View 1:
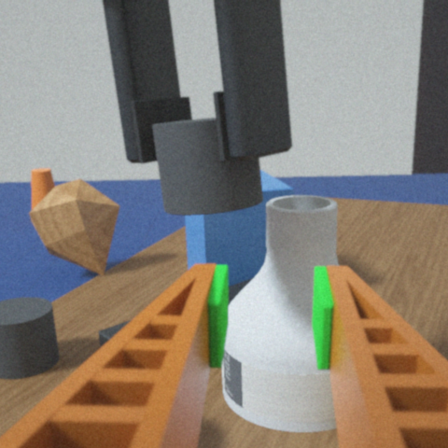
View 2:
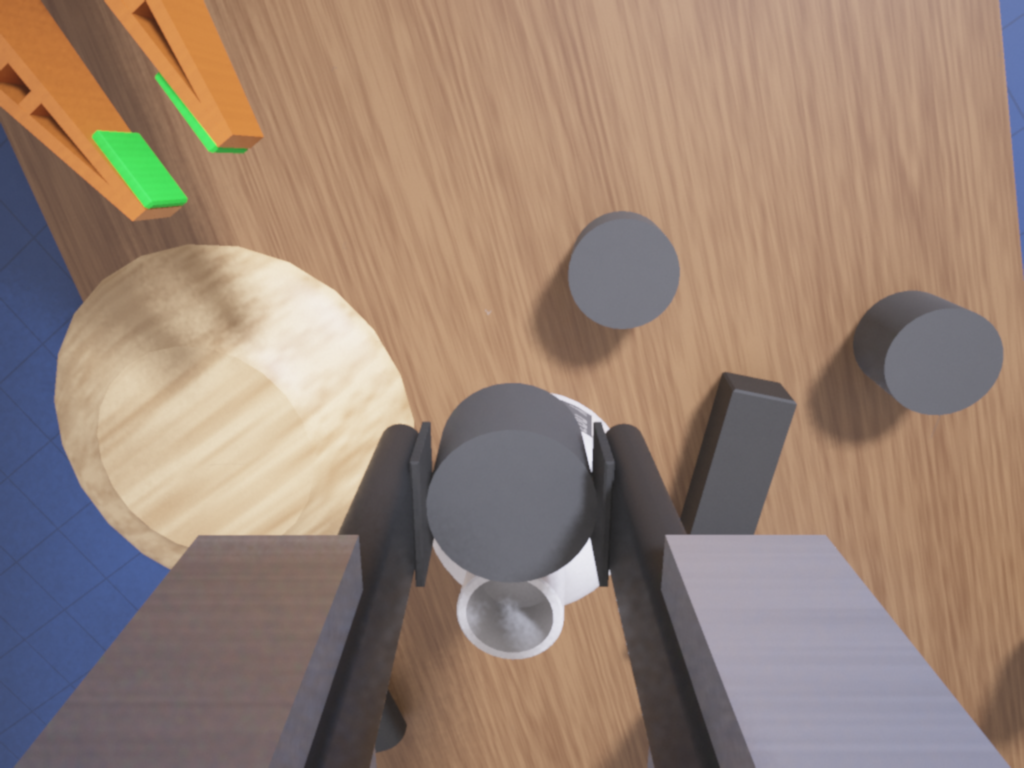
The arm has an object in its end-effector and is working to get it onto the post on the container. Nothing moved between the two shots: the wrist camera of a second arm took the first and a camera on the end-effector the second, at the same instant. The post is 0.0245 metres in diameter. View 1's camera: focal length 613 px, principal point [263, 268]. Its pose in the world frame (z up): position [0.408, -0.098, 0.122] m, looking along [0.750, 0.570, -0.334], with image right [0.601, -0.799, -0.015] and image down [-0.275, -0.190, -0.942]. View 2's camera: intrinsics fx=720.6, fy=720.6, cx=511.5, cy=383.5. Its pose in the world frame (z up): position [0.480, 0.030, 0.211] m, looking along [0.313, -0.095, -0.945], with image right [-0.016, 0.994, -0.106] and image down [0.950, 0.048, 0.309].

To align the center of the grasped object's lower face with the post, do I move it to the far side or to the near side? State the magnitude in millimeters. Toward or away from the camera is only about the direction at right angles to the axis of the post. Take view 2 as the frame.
44 mm to the far side

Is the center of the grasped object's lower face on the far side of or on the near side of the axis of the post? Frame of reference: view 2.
near side

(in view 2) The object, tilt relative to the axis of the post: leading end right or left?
left
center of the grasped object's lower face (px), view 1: [214, 205]
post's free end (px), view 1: [301, 202]
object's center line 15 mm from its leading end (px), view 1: [207, 152]
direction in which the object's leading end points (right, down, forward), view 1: [0.09, 0.96, 0.27]
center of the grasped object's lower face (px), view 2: [512, 450]
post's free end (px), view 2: [509, 615]
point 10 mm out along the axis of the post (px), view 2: [504, 644]
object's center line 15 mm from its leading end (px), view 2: [512, 484]
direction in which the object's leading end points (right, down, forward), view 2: [0.00, -0.32, 0.95]
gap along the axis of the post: 8 mm
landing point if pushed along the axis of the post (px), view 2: [516, 435]
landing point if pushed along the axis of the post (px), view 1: [215, 232]

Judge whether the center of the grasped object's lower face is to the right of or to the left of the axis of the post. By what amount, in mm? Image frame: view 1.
27 mm left
